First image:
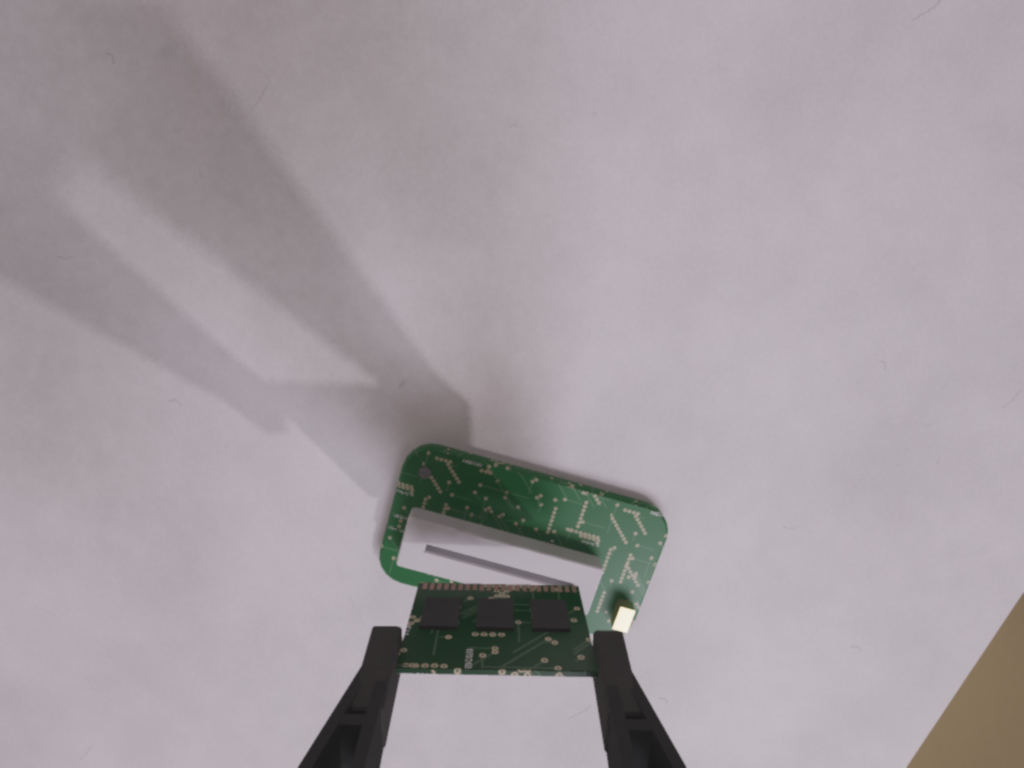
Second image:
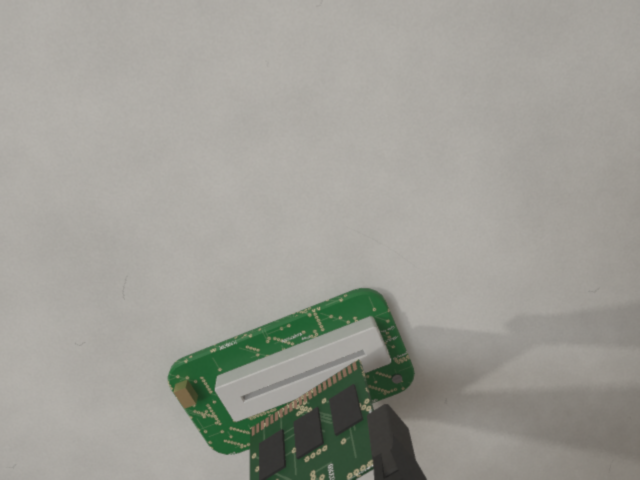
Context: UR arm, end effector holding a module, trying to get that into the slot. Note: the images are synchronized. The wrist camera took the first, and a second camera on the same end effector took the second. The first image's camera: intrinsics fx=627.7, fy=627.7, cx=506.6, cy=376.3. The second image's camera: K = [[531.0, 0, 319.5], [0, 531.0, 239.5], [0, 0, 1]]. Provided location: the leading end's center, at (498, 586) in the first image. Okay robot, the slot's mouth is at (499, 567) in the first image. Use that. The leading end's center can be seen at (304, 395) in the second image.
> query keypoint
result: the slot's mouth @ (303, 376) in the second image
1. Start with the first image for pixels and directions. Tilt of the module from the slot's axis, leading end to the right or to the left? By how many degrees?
Left, 1°
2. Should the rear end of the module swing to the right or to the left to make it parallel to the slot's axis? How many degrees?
Left, 1°
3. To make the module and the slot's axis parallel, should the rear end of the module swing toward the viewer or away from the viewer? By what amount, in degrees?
Away, 5°
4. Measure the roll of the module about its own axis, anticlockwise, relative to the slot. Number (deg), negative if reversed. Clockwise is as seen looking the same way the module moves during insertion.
15
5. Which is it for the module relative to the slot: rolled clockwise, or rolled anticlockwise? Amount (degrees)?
Anticlockwise, 15°
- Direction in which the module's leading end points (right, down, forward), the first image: [0.00, -0.17, 0.99]
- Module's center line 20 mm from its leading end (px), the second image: (309, 443)
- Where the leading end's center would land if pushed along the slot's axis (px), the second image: (302, 376)
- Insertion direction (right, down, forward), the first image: [0.02, -0.24, 0.97]
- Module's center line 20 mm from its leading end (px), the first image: (497, 625)
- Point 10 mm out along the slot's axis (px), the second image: (304, 395)
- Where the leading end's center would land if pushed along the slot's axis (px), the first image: (499, 567)
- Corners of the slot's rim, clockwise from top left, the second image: (241, 397), (363, 350), (365, 355), (244, 401)
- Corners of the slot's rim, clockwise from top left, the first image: (426, 544), (573, 584), (571, 590), (424, 551)
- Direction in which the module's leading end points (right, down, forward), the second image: [-0.11, -0.47, 0.88]
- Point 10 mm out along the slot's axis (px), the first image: (498, 586)
